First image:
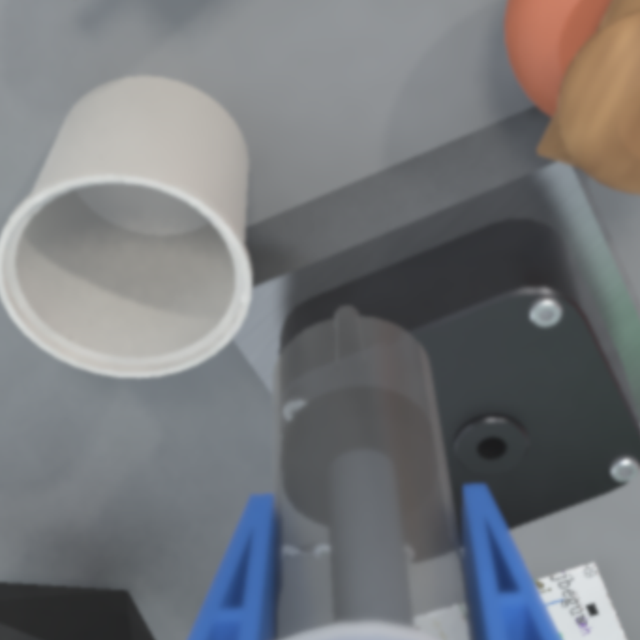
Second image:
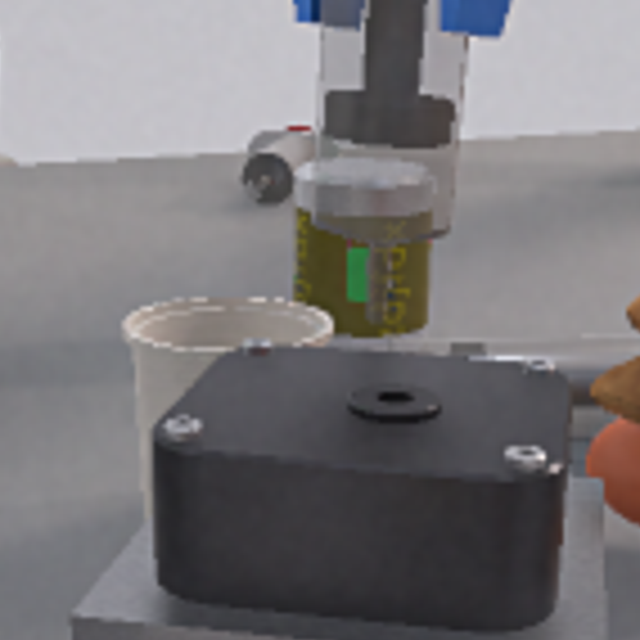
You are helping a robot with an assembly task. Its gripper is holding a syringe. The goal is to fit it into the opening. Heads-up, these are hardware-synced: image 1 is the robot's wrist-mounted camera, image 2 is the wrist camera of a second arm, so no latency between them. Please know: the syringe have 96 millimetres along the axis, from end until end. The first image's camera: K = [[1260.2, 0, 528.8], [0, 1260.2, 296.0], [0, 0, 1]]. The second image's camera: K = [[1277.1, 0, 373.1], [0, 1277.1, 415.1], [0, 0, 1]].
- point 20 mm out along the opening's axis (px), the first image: (504, 533)
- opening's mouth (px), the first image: (491, 448)
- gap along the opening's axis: 0.9 mm
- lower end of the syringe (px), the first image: (346, 314)

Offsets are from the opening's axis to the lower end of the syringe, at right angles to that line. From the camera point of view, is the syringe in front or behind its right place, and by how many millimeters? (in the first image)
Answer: In front, 31.4 mm

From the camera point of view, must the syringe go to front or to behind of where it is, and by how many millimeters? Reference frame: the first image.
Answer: To behind, 31.4 mm
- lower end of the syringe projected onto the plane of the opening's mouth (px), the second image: (374, 323)
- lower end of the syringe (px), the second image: (374, 318)
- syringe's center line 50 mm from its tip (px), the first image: (367, 553)

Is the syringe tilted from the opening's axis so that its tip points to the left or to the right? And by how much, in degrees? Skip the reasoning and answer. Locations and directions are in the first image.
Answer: left, 3°

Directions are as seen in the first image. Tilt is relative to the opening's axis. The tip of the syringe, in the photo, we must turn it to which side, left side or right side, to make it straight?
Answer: right
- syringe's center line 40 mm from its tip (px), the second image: (392, 71)
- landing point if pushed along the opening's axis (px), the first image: (346, 311)
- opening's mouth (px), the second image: (395, 397)
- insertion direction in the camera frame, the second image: [-0.03, 0.94, 0.33]
